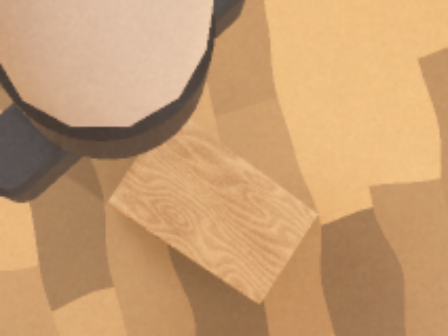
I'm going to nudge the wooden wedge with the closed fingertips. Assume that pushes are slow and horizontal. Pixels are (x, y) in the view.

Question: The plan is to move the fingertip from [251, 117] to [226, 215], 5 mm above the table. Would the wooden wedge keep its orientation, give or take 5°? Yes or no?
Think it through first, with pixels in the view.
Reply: In the view, it goes mostly down.
The center of mass is at [194, 195].
The push's line passes right of the center of mass.
Pushing down, right of the center of mass, turns it clockwise.
Answer: No
